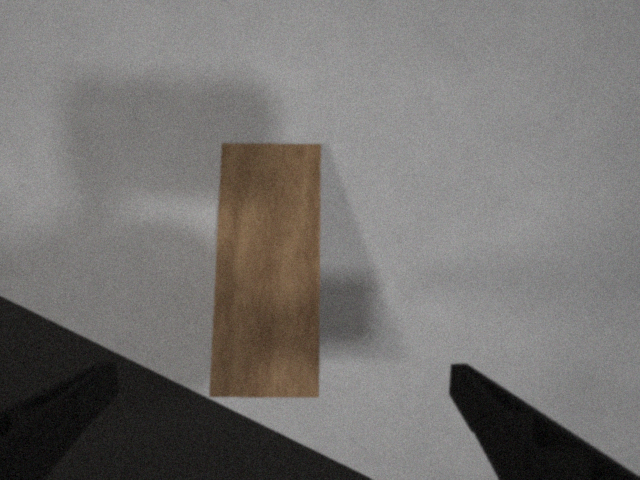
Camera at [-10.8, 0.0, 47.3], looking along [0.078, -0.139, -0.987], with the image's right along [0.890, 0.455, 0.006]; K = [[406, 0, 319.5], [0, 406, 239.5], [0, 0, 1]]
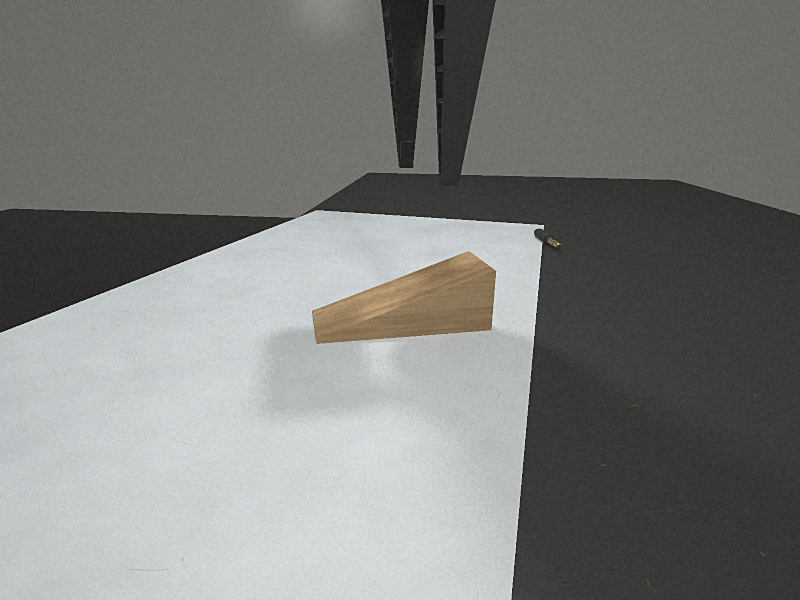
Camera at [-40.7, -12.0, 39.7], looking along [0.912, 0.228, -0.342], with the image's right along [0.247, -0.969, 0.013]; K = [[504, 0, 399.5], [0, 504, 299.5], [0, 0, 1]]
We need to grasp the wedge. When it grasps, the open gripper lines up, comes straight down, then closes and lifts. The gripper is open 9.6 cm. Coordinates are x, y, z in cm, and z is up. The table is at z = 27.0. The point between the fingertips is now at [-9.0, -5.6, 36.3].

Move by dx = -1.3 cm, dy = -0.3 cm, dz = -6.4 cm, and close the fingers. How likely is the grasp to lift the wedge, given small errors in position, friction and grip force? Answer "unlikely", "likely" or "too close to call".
too close to call
